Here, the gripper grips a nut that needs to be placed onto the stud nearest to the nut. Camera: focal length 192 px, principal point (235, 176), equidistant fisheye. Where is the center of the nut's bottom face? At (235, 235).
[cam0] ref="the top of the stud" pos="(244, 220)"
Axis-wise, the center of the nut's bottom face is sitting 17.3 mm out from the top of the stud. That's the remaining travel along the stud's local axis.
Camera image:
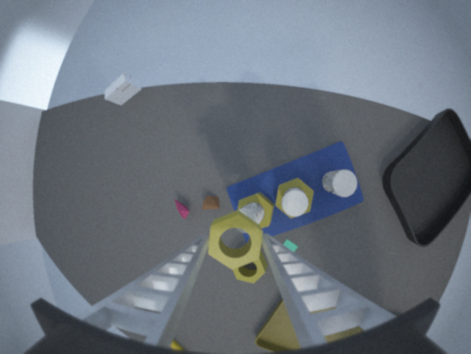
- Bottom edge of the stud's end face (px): (244, 232)
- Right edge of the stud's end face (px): (256, 221)
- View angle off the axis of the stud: 19°
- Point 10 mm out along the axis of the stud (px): (241, 223)
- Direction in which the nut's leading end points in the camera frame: [0.00, 0.00, 1.00]
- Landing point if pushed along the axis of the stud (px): (240, 230)
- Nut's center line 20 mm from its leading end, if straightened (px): (227, 242)
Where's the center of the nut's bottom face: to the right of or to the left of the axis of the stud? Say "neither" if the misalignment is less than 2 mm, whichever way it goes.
Left
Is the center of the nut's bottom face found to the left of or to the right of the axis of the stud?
Left
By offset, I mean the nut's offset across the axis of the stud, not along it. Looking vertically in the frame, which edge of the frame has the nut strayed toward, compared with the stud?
The bottom edge
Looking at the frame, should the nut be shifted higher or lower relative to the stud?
Higher
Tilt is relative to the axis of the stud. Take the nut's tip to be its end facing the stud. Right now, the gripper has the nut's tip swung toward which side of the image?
Left
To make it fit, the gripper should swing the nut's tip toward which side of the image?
Right
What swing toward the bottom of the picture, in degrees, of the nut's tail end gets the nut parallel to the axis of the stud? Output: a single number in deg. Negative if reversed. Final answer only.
0
